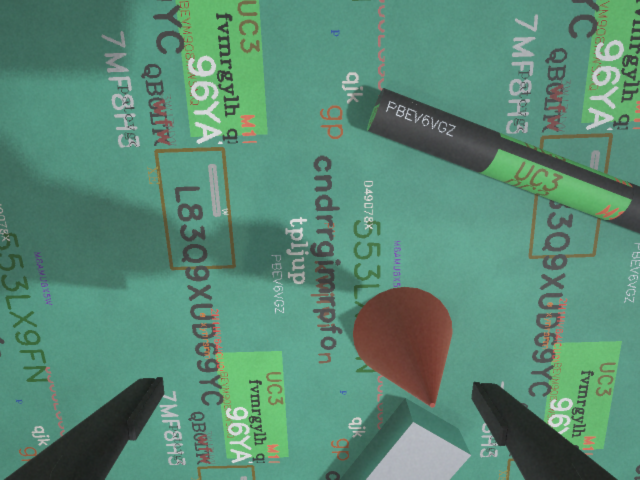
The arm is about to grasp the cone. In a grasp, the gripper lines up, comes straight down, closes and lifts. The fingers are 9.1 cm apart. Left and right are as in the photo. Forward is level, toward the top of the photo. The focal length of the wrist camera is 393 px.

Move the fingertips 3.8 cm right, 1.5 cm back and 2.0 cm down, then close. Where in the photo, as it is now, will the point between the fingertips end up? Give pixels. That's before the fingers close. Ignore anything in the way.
(424, 389)

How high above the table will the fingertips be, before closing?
3.8 cm

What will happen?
It's held firmly, and lifts cleanly.

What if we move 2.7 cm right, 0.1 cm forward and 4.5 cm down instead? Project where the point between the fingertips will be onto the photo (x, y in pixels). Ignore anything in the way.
(385, 317)

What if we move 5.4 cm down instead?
(319, 310)
